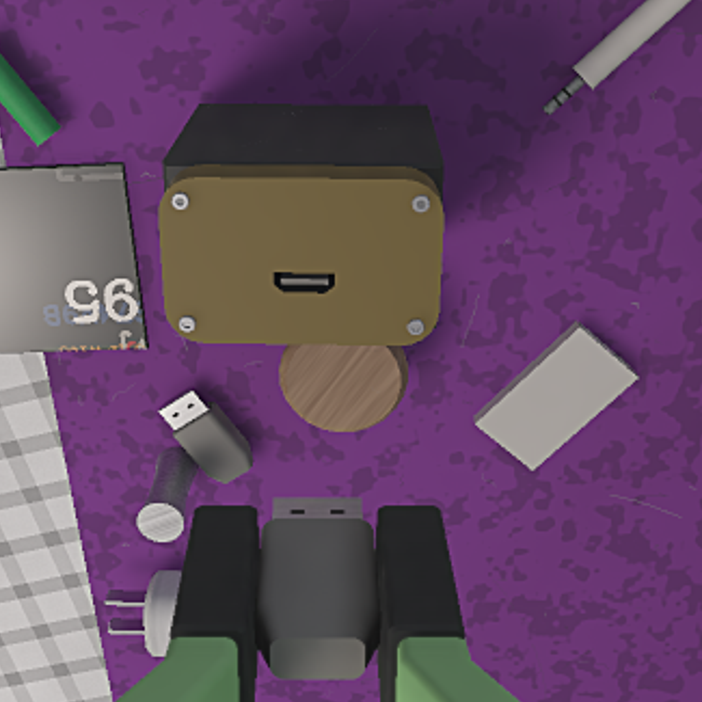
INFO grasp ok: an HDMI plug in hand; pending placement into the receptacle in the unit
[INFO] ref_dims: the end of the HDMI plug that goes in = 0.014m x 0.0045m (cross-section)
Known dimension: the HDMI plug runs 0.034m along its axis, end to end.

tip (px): [317, 508]
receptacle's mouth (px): [304, 282]
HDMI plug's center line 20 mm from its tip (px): [317, 587]
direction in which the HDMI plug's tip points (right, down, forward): [0.00, -0.37, 0.93]
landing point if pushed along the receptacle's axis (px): [330, 293]
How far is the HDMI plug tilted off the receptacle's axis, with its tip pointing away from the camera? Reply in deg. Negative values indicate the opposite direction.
1.6
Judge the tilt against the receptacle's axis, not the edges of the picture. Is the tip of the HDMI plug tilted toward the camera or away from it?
away
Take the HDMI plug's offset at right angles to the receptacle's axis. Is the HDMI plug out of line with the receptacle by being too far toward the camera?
No
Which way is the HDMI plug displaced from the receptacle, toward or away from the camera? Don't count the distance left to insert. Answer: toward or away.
away
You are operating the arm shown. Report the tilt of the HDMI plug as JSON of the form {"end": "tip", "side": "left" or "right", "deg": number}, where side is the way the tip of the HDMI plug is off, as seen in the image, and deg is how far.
{"end": "tip", "side": "left", "deg": 1.9}
